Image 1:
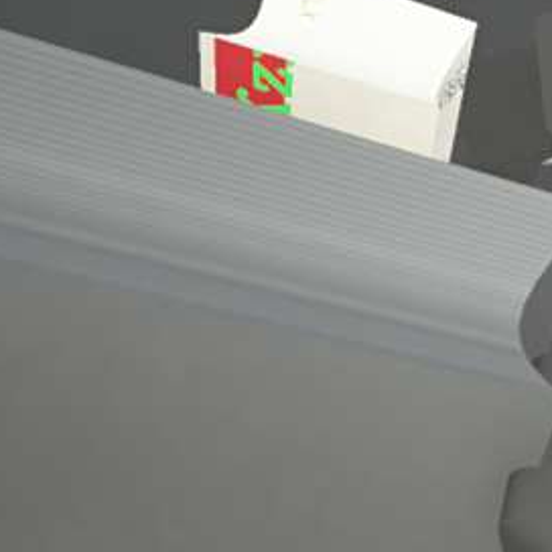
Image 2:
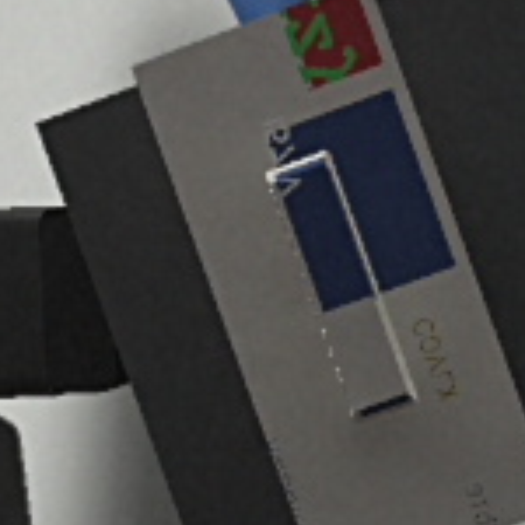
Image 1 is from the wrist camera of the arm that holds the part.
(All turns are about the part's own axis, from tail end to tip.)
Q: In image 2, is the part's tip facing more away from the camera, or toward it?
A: Toward

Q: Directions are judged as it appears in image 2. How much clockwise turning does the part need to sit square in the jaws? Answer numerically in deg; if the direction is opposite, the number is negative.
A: +18

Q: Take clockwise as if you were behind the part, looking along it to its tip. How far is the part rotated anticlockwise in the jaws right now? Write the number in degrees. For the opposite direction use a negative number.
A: -18
